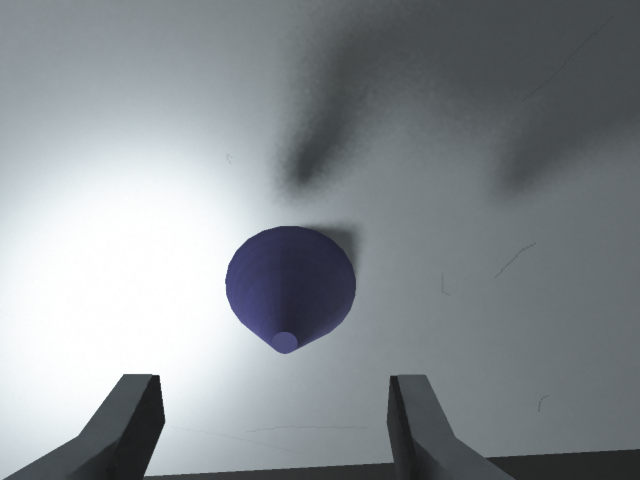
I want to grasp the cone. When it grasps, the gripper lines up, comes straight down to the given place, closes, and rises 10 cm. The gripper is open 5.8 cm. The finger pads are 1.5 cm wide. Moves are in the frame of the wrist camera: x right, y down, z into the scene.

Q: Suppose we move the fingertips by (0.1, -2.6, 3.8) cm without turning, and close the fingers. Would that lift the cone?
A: No.

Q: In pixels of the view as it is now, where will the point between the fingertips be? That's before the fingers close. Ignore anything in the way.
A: (287, 285)

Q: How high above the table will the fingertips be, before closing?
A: 2.6 cm
